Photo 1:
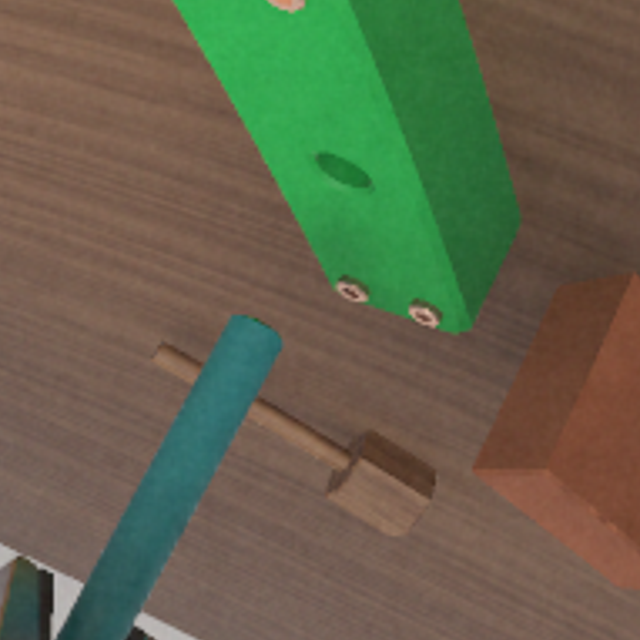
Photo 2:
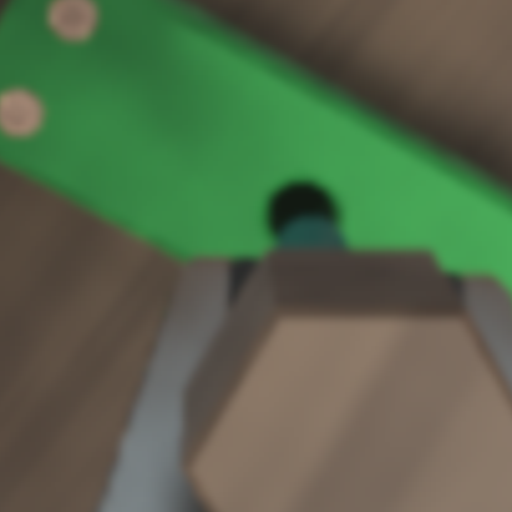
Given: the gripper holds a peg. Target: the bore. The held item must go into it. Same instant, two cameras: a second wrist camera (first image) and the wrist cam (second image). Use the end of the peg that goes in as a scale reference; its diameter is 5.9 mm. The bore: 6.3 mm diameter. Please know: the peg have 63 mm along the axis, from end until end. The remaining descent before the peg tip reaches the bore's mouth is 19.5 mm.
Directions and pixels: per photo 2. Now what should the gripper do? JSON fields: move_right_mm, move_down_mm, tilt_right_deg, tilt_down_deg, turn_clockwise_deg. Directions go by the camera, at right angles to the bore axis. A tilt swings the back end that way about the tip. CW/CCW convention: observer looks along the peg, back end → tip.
{"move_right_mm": 0.0, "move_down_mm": 0.1, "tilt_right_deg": 0, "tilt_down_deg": 0, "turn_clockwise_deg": 0}
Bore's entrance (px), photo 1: (340, 174)
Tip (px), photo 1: (258, 328)
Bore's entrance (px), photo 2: (301, 215)
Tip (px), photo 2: (311, 253)
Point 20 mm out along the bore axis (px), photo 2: (311, 256)
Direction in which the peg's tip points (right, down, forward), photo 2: [0.02, -0.33, 0.94]
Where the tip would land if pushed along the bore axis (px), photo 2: (302, 214)
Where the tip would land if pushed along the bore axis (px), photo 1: (339, 174)
